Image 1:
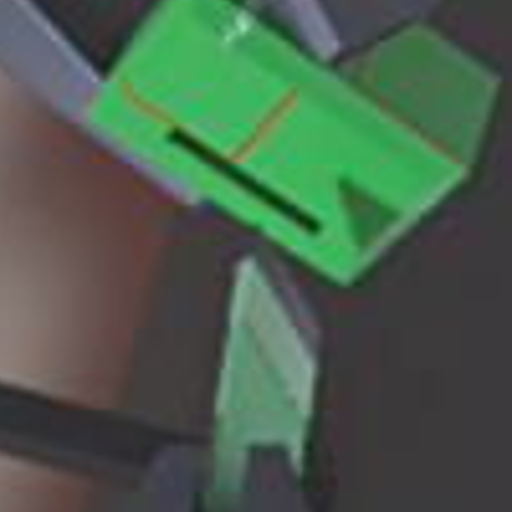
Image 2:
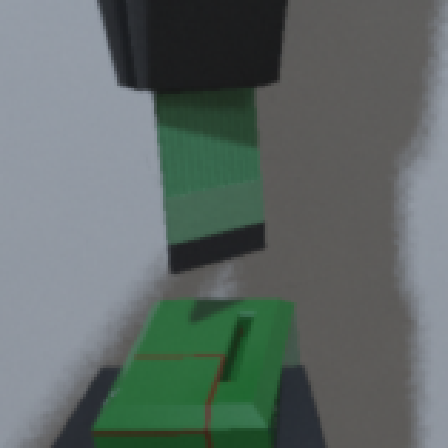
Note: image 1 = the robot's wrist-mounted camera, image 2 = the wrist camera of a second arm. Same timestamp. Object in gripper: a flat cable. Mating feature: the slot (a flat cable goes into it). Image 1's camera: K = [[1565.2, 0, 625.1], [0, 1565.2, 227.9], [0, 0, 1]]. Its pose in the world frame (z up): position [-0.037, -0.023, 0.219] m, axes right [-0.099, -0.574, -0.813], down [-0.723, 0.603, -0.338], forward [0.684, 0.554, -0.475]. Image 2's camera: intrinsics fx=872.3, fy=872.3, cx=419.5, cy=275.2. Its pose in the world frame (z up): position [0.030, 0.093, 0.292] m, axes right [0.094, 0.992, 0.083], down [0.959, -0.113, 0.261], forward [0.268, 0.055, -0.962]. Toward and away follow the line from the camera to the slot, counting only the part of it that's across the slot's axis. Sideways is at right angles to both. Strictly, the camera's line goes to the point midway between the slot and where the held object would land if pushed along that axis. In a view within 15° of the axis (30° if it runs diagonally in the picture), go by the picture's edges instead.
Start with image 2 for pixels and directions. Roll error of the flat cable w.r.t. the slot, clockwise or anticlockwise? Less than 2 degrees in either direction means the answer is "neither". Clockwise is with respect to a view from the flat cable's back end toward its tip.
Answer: Clockwise

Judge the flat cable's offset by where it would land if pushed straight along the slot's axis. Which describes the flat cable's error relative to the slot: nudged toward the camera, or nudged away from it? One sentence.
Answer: It's nudged away from the camera.

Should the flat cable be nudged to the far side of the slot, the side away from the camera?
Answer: No

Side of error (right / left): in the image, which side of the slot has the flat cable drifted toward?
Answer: Left

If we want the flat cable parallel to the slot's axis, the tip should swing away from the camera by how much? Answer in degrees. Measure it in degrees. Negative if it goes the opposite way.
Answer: 12

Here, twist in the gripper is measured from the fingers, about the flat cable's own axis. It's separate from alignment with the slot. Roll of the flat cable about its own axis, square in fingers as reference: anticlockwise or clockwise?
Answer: Anticlockwise
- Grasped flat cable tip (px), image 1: [284, 279]
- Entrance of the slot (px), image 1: [247, 184]
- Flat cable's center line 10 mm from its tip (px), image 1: [270, 371]
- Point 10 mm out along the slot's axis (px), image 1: [211, 258]
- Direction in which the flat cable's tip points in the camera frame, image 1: [-0.02, -0.76, 0.65]
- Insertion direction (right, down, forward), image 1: [0.14, -0.66, 0.73]
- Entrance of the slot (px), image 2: [236, 344]
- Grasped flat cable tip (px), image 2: [220, 260]
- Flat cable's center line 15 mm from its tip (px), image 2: [211, 149]
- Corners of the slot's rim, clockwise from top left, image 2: [239, 313], [253, 313], [233, 380], [217, 381]
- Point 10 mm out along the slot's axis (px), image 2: [228, 279]
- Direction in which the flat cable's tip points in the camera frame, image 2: [0.01, 0.95, 0.30]
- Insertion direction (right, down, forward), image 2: [0.00, 0.88, 0.48]
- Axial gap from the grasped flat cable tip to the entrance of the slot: 9.5 mm
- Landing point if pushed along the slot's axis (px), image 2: [227, 320]
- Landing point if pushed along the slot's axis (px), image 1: [315, 208]
